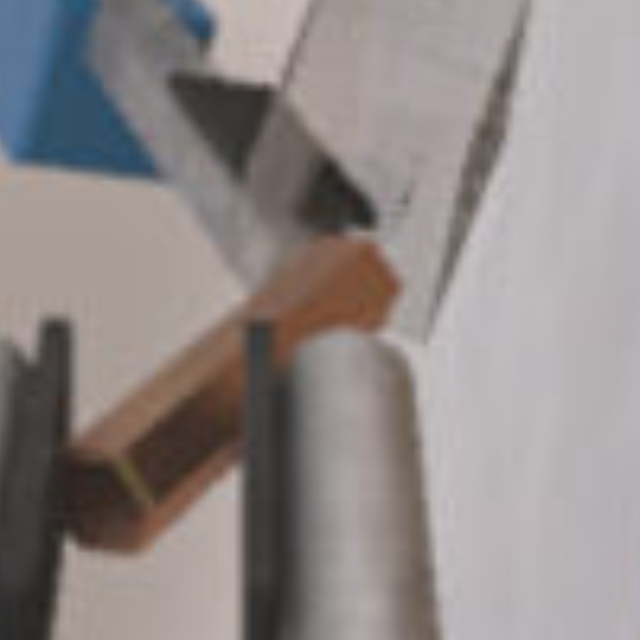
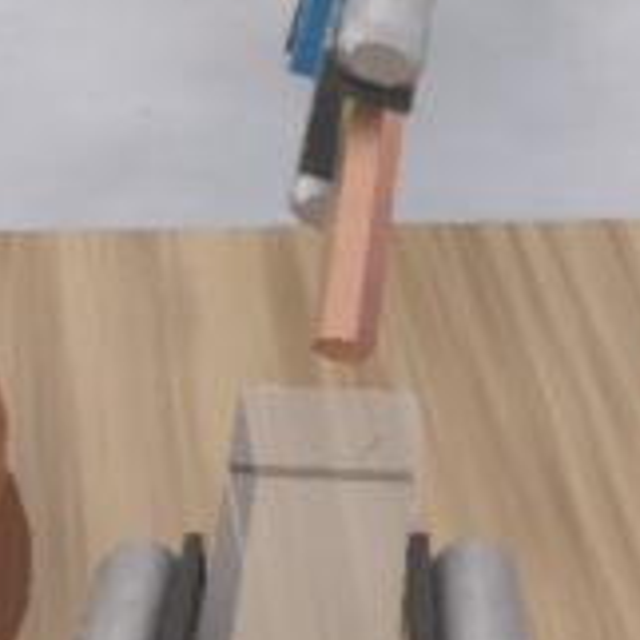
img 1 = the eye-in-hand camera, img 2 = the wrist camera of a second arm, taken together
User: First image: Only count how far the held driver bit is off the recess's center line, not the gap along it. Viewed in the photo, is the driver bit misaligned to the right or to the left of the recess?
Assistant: Right
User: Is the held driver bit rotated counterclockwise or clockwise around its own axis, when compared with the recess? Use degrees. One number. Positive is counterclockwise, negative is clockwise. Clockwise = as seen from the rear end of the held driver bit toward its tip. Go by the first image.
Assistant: -3
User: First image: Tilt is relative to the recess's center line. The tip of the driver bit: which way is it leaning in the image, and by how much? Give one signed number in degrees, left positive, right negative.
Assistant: -17°
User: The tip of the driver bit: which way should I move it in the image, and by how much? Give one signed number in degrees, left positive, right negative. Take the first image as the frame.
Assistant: 17°
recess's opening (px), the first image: [356, 207]
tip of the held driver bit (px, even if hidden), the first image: [356, 279]
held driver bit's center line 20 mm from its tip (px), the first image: [229, 390]
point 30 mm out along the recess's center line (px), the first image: [297, 398]
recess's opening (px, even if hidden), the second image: [334, 434]
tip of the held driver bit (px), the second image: [342, 353]
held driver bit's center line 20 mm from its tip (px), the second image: [362, 196]
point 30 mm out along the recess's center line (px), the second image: [359, 230]
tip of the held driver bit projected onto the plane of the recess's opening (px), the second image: [331, 442]
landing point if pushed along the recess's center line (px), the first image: [377, 208]
